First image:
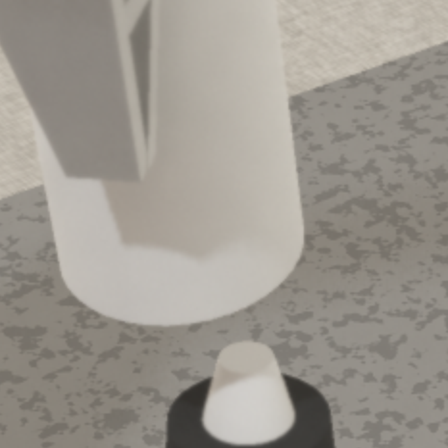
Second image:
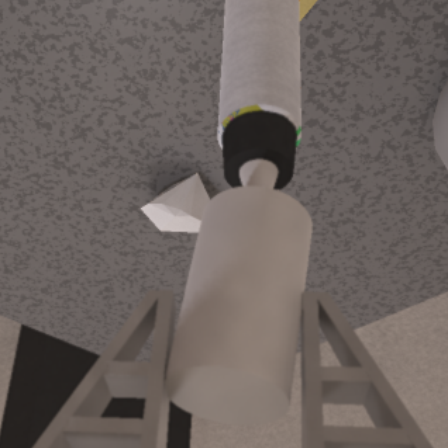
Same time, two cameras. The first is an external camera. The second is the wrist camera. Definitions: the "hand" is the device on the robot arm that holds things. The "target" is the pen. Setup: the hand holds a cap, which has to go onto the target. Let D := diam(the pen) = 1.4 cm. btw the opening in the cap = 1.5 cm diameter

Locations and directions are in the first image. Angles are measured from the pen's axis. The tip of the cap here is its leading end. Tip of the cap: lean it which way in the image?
Left

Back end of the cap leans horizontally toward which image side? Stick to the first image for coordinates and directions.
Left

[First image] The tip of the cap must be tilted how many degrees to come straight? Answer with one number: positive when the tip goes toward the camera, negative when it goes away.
+6°

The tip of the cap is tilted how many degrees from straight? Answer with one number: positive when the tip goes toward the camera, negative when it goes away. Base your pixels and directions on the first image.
-6°

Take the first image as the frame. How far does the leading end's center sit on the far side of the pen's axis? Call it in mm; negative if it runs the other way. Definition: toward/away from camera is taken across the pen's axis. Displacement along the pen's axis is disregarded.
1.0

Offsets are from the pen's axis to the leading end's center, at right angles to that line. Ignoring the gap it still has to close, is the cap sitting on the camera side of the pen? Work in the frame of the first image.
No
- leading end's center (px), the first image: [182, 248]
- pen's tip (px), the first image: [246, 357]
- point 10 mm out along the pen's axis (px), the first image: [241, 245]
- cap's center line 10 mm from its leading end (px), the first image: [165, 140]
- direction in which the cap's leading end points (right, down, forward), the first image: [0.08, 0.80, 0.60]
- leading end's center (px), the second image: [256, 223]
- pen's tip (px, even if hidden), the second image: [258, 196]
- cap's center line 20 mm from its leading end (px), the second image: [238, 323]
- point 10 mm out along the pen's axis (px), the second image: [257, 242]
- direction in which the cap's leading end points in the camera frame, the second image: [0.21, -0.84, 0.50]
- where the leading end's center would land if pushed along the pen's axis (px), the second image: [257, 179]
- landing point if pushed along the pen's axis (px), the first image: [188, 352]

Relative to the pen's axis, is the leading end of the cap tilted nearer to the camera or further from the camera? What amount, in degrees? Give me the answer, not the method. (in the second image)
3° further

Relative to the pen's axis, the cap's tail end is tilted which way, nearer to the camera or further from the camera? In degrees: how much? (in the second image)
3° nearer
